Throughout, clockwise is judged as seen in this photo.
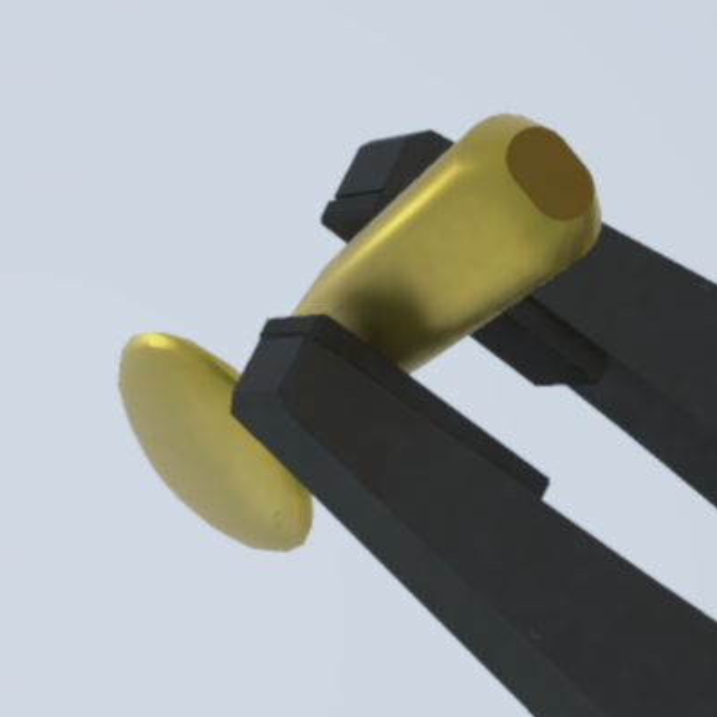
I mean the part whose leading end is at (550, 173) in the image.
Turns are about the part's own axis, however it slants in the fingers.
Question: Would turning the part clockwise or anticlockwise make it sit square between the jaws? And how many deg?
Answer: anticlockwise, 22°
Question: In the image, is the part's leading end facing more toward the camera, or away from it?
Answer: toward
